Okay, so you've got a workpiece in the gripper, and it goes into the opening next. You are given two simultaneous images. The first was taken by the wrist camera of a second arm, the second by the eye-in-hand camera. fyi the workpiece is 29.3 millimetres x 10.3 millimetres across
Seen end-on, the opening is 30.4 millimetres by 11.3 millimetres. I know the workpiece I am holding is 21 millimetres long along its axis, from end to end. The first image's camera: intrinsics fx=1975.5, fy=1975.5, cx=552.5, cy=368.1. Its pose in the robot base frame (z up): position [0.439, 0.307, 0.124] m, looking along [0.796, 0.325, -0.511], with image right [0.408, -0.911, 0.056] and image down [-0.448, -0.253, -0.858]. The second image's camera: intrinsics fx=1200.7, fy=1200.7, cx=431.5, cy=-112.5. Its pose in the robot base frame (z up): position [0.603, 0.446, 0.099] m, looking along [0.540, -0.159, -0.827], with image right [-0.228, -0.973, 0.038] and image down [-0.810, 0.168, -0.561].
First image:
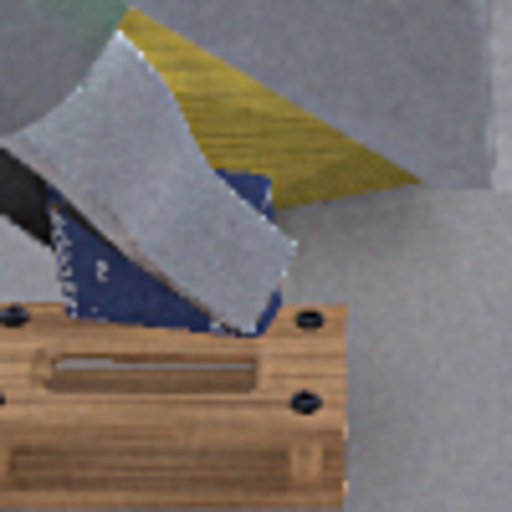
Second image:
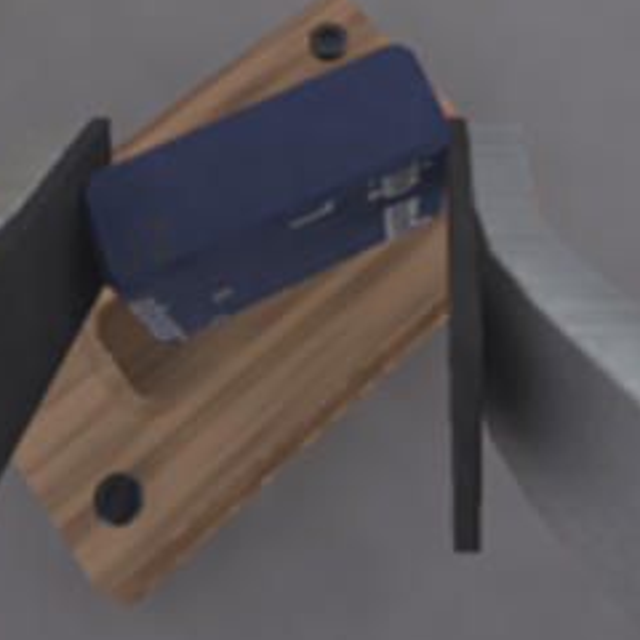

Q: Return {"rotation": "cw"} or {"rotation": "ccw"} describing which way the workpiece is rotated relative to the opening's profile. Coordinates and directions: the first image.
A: {"rotation": "cw"}

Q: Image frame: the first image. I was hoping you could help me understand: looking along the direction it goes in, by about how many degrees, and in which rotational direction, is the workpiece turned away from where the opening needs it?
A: 16° clockwise

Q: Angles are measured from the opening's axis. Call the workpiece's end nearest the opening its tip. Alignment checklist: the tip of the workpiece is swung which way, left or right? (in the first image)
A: right

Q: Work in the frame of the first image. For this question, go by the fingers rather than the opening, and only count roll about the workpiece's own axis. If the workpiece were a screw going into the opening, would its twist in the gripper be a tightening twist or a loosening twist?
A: It would be a loosening twist of 26 degrees.

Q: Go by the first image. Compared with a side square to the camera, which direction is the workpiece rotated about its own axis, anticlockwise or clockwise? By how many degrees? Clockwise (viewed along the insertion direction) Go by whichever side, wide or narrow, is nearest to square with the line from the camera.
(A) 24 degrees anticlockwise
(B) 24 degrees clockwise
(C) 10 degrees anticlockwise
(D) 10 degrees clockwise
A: B

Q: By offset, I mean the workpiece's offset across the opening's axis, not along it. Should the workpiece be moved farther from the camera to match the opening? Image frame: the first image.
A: Yes

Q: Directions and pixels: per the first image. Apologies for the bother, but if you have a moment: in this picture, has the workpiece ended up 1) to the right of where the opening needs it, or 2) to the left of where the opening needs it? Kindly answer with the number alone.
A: 1
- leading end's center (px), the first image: (173, 312)
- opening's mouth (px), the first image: (152, 365)
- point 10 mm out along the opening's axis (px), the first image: (148, 305)
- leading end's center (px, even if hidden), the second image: (289, 229)
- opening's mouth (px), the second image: (239, 258)
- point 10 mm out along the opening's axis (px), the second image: (229, 226)
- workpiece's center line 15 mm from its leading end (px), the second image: (273, 181)
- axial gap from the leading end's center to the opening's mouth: 11.3 mm
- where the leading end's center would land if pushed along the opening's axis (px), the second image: (296, 265)
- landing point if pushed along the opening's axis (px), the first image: (177, 381)
